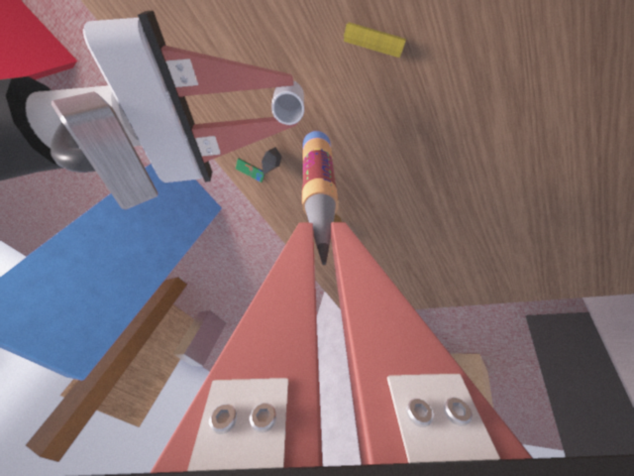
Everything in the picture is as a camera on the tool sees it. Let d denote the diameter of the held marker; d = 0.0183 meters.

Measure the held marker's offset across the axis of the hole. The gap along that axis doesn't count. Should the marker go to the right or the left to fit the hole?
It should go to the left.
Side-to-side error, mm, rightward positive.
22 mm
